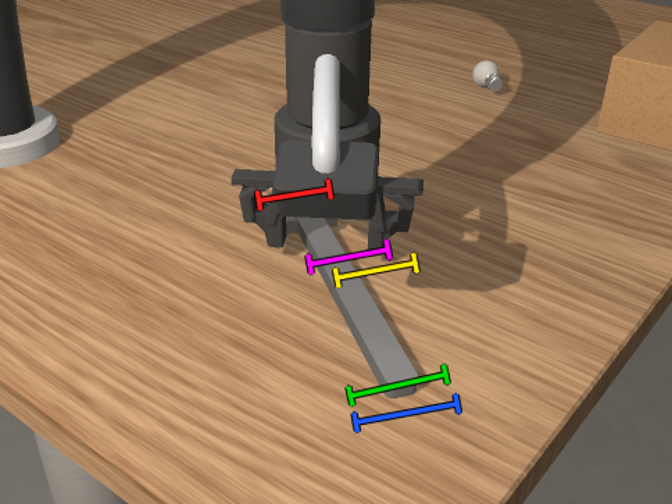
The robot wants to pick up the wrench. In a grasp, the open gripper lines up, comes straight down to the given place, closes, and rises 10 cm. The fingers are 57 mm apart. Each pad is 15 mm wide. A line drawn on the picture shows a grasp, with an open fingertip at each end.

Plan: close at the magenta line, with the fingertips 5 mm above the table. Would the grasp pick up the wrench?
Yes
